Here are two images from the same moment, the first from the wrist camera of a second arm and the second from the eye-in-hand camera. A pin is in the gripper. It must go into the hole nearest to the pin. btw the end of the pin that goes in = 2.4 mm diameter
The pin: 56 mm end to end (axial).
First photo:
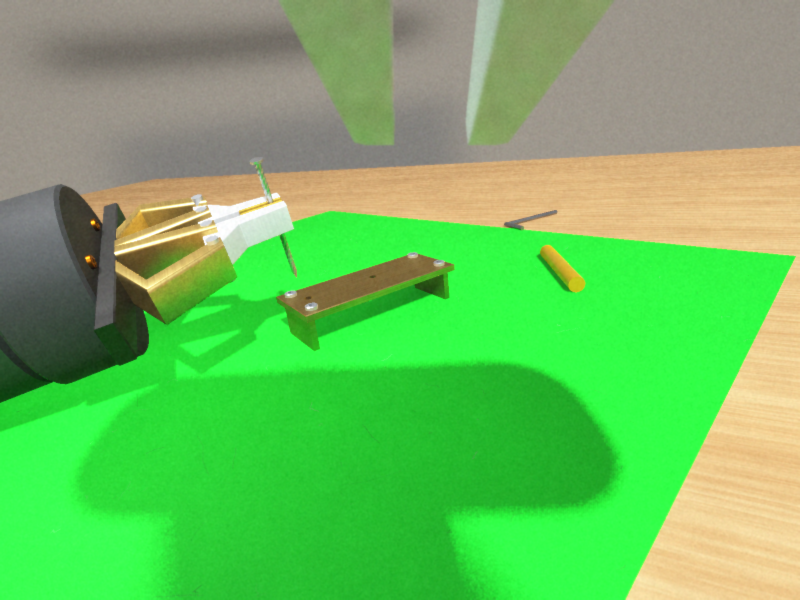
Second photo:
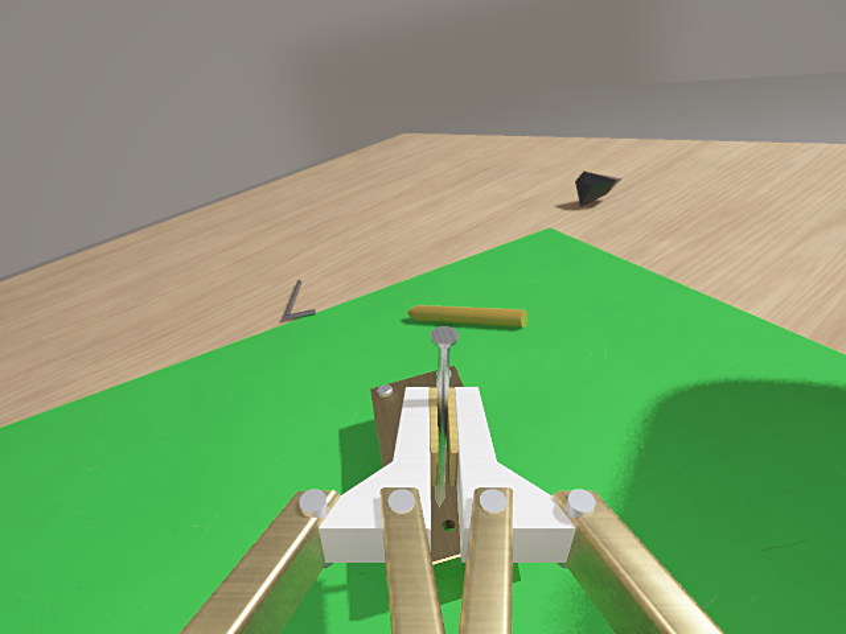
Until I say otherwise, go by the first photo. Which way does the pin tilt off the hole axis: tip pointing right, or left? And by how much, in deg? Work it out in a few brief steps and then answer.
Tip at (296, 277)
50 mm back along its center line: (261, 173)
If it were straight, that would be at (273, 165)
The difference has a component of 13.6 px left
At about 2.53 px/mm, that's 13.6 / 2.53 = 5.4 mm
Its upper end leans asin(5.4 / 50) = 6° that way, so its tip points right
=> Right, 6°

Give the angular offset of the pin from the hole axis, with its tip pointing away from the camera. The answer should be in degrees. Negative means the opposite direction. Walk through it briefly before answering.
If it were straight, the pin would be seen about 72° from end-on
It's seen about 59° from end-on
Its upper end leans 72 - 59 = 13° toward the camera, so its tip points away from the camera
=> 13
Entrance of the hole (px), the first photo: (308, 298)
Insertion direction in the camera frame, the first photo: [0.11, 0.92, 0.36]
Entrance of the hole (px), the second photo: (448, 525)
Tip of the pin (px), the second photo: (439, 506)
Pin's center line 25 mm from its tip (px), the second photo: (441, 441)
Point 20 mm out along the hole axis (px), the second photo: (432, 471)
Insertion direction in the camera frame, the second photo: [0.21, 0.86, 0.47]
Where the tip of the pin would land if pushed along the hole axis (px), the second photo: (447, 536)
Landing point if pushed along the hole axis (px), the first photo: (301, 299)
